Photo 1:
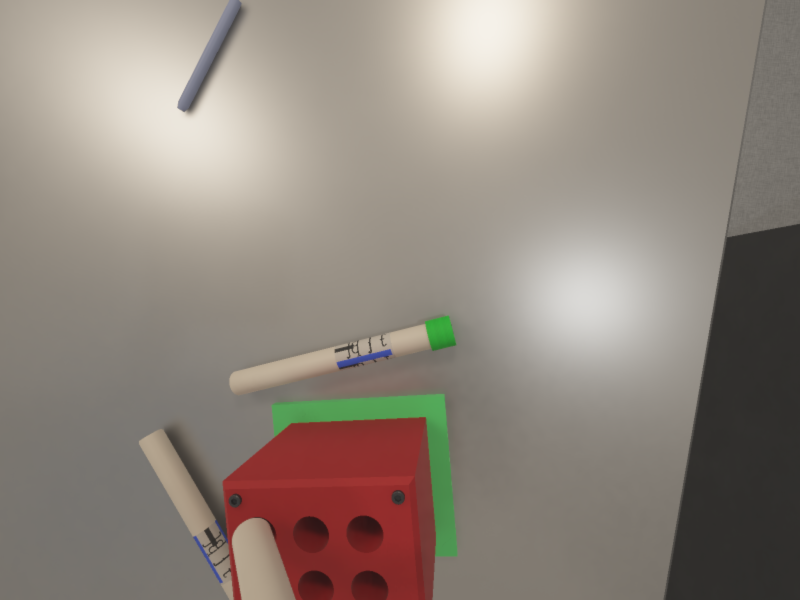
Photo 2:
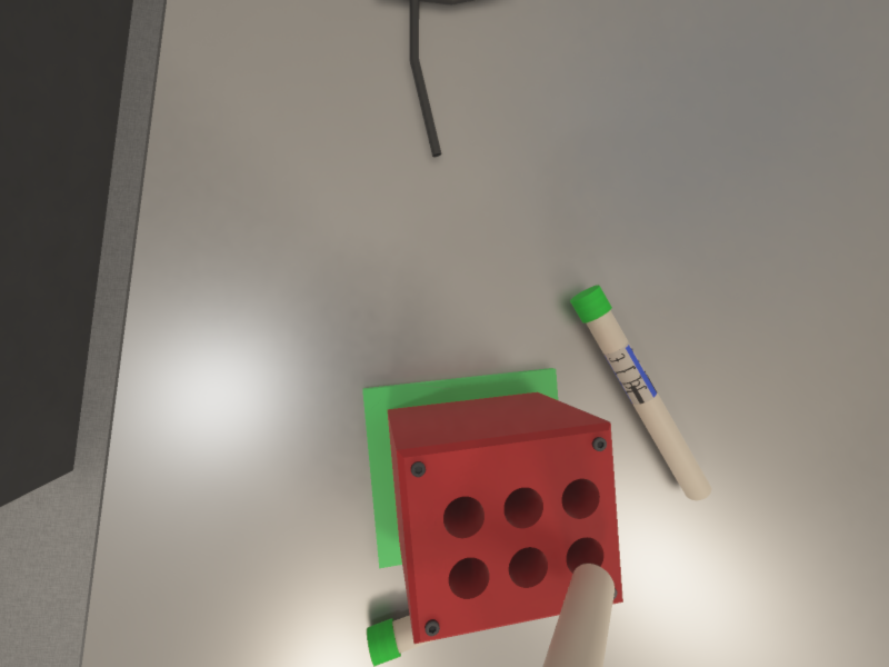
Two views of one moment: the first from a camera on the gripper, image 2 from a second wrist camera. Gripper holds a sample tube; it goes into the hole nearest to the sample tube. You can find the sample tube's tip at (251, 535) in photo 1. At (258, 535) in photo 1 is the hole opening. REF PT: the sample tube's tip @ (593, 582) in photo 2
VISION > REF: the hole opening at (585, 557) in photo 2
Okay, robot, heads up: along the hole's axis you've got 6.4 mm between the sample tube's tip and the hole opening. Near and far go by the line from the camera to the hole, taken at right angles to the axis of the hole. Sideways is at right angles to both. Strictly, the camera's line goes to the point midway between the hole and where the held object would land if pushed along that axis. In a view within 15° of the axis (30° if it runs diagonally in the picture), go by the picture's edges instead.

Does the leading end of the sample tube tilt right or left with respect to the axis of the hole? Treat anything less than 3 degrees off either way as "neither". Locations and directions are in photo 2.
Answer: Right

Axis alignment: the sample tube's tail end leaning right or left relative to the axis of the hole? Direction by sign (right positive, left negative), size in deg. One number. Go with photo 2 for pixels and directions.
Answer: -25.4

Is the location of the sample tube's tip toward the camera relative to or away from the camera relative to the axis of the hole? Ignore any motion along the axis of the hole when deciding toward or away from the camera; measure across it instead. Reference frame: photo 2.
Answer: Away

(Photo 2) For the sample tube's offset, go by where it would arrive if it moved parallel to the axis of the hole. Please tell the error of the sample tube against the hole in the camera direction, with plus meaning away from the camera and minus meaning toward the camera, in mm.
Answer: +2.5 mm
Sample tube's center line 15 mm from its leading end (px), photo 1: (258, 563)
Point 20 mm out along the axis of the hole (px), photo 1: (226, 577)
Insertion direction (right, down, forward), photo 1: [0.13, -0.03, 0.99]
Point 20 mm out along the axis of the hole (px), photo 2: (621, 596)
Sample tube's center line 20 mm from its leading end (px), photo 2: (583, 624)
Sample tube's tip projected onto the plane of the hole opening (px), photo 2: (582, 570)
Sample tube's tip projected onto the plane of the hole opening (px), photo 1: (260, 523)

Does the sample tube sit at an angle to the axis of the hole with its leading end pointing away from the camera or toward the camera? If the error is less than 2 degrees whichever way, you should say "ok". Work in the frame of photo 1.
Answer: Away

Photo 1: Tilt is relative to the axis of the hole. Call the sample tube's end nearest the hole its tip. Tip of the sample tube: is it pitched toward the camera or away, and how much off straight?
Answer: Away, 23.2°
